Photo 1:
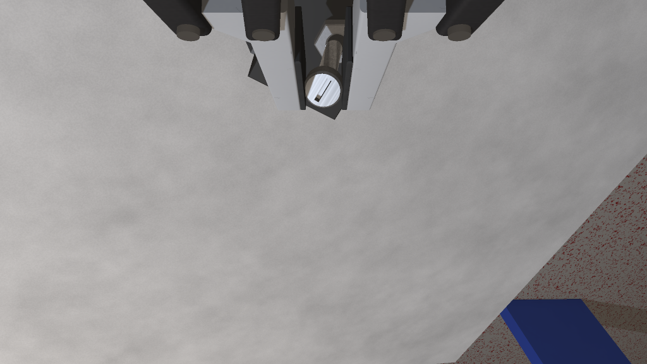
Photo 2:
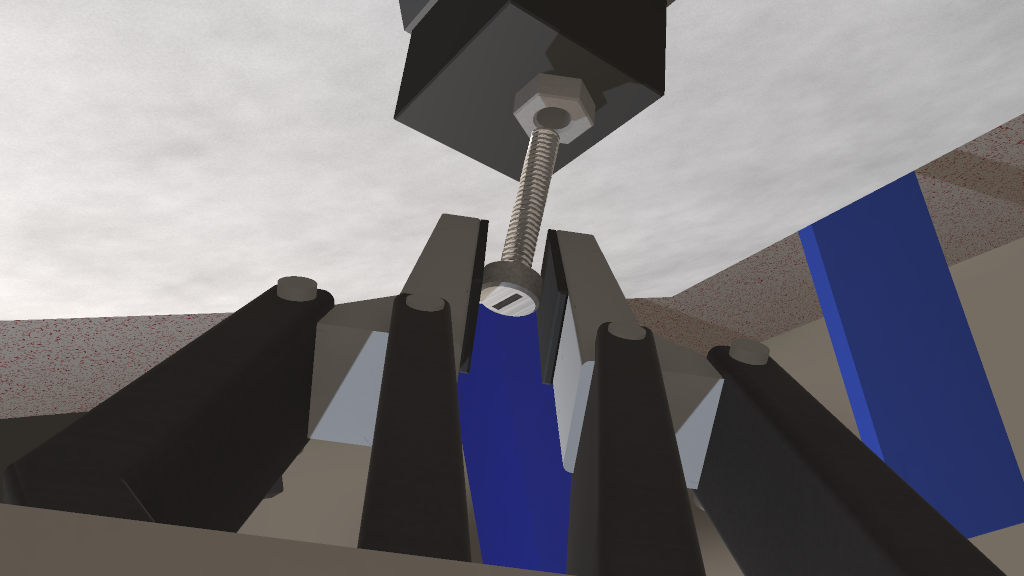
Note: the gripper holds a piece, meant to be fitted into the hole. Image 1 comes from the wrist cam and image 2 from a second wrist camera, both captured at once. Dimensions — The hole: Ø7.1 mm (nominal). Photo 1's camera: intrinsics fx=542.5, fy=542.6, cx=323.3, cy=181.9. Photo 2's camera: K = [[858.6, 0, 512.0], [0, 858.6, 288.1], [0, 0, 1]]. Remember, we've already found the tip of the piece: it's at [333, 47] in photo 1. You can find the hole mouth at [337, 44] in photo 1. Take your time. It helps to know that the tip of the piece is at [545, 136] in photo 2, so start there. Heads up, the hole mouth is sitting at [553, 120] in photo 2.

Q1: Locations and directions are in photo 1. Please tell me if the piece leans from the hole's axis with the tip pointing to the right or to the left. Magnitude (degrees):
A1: right, 6 degrees

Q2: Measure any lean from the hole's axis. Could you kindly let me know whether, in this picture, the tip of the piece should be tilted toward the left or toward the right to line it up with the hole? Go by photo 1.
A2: The tip should be tilted toward the left.

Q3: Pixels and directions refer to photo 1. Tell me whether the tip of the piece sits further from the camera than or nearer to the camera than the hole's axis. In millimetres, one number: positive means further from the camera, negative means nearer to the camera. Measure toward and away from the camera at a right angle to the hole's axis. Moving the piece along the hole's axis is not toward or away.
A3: -0.6

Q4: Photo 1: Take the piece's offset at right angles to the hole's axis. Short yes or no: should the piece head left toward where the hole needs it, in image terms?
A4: No

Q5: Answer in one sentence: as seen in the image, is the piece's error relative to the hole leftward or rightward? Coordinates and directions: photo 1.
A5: Its error is leftward.

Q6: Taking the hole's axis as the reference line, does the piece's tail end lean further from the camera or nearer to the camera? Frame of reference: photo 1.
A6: nearer

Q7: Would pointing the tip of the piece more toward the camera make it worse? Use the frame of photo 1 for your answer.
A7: No
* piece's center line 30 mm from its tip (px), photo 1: [325, 79]
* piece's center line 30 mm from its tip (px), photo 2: [516, 260]
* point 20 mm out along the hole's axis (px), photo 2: [545, 202]
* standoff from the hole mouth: 4.6 mm
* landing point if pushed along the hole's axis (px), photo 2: [547, 118]
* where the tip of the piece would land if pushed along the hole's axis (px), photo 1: [333, 43]

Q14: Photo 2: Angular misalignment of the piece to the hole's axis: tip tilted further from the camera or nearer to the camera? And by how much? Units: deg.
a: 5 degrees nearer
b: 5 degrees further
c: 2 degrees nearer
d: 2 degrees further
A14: d

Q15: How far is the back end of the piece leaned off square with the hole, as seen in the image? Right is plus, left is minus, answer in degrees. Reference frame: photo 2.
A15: -6°

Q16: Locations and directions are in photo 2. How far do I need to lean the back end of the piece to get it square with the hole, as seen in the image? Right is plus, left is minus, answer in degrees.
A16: 6°
